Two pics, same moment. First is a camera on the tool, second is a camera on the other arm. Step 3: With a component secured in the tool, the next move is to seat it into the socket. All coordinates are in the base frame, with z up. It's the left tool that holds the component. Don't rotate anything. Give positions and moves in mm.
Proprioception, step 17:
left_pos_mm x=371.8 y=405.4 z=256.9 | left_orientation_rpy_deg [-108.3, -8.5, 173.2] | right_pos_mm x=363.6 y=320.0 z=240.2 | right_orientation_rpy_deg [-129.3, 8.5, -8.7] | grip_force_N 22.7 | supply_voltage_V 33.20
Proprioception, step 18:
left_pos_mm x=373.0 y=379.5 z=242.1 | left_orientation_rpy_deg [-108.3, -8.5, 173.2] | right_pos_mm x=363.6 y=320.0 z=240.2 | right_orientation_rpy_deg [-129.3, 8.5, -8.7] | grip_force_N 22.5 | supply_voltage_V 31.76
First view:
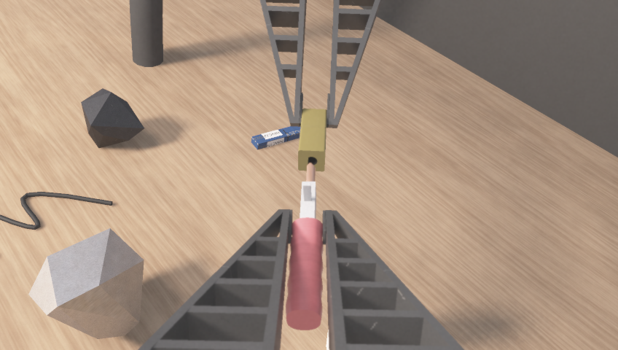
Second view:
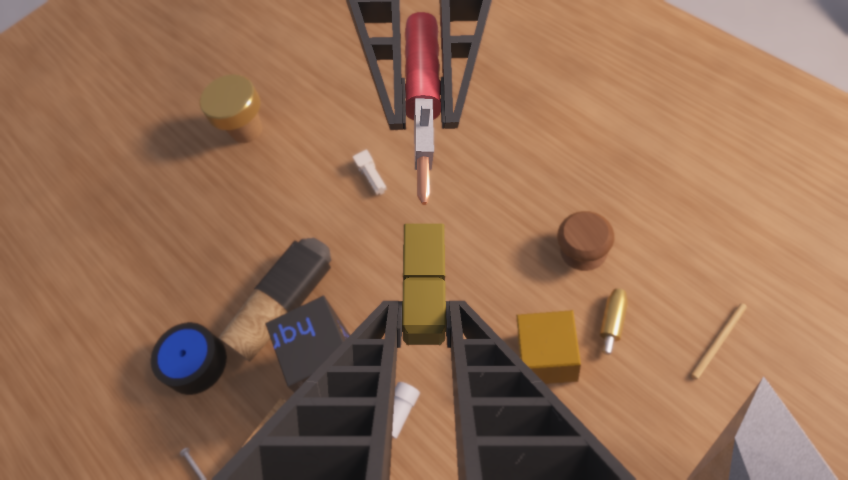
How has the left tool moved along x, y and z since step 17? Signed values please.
x=1.2 y=-25.9 z=-14.8
